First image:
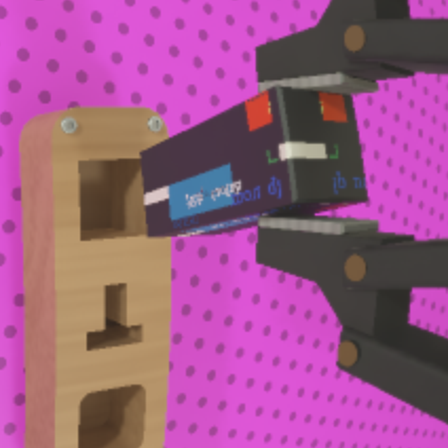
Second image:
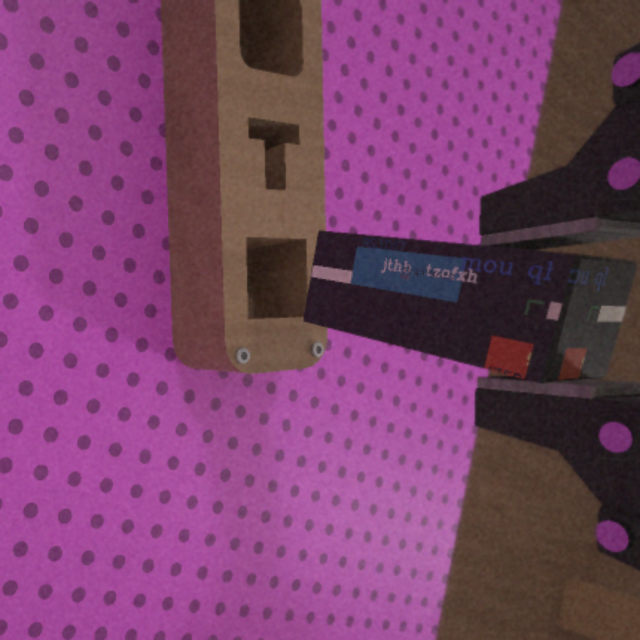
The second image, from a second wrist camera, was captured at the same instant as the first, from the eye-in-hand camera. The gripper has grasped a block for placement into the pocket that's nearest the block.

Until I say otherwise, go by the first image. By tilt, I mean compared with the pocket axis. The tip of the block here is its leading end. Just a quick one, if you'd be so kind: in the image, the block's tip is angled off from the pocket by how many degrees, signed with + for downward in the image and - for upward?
+12°

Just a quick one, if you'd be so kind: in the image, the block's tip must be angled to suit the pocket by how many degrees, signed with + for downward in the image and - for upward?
-12°

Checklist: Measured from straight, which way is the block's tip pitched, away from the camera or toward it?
The tip is pitched 2° away from the camera.

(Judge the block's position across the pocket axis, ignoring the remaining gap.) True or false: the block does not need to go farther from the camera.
True

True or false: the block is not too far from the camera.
False

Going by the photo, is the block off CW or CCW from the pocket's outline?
It's off 3° CW.

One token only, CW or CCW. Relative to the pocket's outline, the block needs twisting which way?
CCW

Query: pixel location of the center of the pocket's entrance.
[114, 198]

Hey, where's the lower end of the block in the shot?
[178, 194]

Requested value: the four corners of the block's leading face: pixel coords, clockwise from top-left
[141, 155], [205, 157], [212, 232], [148, 235]

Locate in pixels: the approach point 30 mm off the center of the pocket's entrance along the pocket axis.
[170, 204]

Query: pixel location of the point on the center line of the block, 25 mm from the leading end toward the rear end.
[234, 176]

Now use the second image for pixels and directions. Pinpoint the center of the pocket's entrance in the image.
[278, 278]

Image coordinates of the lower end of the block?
[339, 278]

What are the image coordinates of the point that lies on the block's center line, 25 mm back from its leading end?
[430, 293]

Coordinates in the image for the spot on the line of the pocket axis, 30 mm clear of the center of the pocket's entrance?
[362, 268]

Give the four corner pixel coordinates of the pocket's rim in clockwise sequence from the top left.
[245, 236], [306, 238], [308, 316], [248, 319]

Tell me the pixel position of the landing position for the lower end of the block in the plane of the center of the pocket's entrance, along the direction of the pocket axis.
[265, 285]

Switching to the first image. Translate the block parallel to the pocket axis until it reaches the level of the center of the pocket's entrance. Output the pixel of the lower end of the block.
[128, 191]
